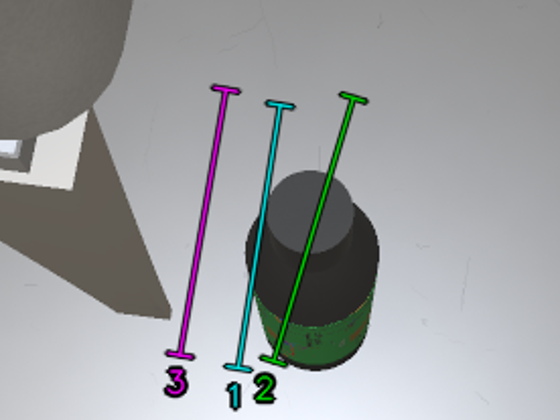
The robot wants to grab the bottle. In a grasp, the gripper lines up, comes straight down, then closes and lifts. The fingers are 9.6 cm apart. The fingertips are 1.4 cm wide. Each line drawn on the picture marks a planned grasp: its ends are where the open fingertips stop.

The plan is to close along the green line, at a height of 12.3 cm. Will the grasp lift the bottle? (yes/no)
yes
